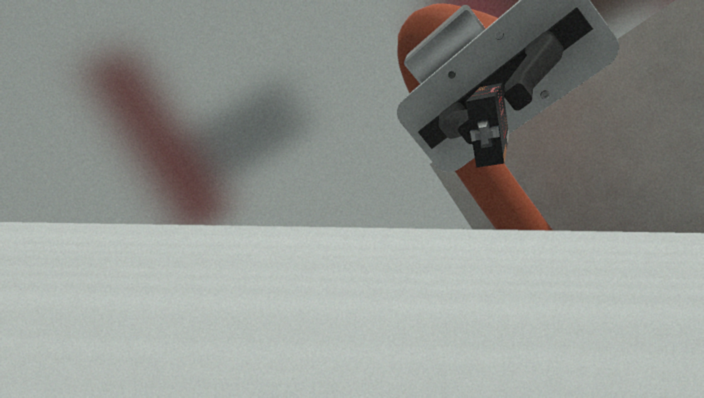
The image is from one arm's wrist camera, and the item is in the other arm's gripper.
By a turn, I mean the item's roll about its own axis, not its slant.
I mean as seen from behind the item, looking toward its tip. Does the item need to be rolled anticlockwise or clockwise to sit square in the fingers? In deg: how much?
28 degrees clockwise

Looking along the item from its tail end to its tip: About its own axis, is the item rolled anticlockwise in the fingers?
Yes

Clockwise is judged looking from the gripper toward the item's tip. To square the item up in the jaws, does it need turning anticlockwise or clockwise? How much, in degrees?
28 degrees clockwise
